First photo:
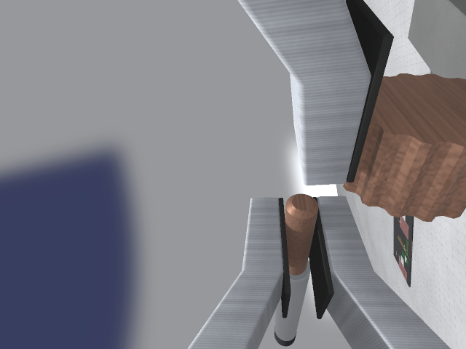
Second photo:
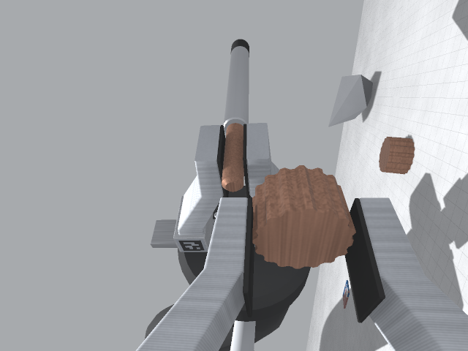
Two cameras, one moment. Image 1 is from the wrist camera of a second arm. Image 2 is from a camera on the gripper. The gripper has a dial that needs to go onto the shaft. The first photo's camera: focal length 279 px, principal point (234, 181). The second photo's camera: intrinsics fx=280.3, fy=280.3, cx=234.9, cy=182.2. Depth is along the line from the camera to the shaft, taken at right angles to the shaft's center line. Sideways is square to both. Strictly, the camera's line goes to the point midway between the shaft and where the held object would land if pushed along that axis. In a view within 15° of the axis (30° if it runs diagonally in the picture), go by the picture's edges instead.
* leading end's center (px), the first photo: (401, 172)
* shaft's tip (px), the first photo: (302, 202)
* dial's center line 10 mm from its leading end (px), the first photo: (415, 137)
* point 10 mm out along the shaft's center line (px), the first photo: (305, 175)
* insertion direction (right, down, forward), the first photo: [0.09, 0.68, 0.73]
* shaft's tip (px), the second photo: (232, 187)
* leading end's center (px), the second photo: (296, 199)
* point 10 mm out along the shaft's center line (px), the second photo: (231, 208)
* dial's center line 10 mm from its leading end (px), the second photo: (299, 221)
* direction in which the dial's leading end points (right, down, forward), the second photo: [0.04, -0.68, 0.73]
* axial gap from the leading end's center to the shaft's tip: 8.1 mm
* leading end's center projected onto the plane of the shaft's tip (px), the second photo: (293, 181)
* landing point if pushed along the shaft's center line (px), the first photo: (390, 194)
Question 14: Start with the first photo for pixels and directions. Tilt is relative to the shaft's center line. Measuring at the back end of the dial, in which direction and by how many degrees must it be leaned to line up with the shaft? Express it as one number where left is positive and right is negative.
-2°
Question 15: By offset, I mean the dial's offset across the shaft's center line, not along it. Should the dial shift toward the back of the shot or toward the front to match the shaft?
Toward the front
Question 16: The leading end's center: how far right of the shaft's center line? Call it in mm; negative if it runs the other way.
+20.1
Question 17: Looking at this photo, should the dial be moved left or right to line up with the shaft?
It should be moved left.
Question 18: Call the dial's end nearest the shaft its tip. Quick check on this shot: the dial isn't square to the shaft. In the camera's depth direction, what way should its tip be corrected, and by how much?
Away from the camera, 5°
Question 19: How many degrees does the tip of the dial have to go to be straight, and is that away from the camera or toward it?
5°, away from the camera
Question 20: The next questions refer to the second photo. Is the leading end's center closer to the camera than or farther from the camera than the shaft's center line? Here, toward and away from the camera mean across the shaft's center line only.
closer
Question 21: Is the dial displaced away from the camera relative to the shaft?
No
